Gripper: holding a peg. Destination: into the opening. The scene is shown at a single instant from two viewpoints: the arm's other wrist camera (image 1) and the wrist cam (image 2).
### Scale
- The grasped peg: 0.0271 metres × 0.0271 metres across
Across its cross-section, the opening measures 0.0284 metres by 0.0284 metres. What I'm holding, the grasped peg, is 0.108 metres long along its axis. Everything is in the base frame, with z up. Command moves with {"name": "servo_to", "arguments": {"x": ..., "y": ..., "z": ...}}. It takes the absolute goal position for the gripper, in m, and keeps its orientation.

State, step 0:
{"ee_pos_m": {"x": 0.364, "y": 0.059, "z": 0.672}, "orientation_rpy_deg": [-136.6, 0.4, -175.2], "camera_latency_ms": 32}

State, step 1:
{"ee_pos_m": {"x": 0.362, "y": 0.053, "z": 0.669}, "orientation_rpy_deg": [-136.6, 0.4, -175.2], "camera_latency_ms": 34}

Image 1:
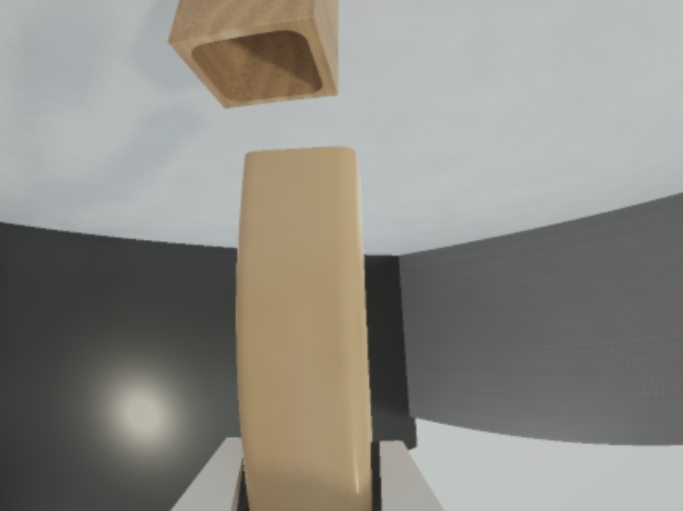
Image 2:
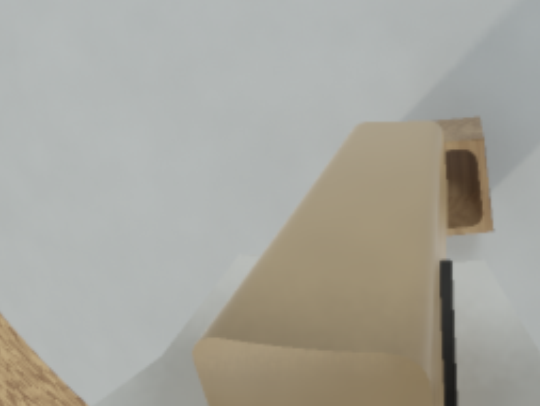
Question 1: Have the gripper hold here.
{"name": "servo_to", "arguments": {"x": 0.362, "y": 0.053, "z": 0.669}}
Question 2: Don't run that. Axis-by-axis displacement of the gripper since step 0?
{"x": -0.002, "y": -0.006, "z": -0.003}
